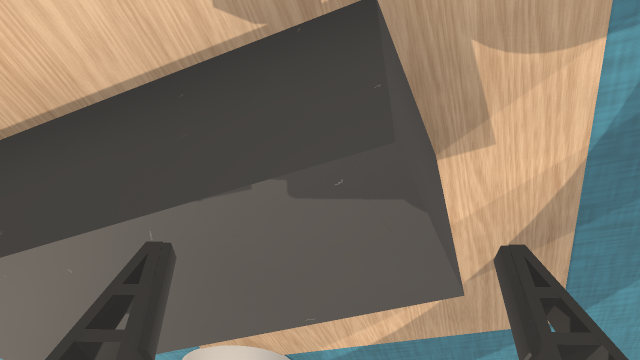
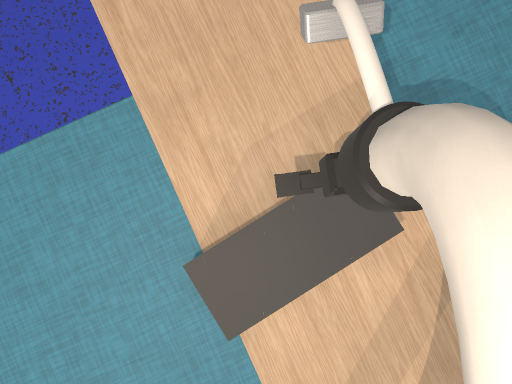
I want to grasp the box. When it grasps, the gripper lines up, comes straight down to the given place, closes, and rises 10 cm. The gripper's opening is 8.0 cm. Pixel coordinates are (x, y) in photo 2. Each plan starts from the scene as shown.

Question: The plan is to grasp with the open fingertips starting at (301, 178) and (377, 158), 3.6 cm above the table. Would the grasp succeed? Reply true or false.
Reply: false

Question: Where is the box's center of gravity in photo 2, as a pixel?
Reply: (291, 246)

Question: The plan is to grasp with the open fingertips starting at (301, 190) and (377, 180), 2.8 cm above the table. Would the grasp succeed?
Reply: No.
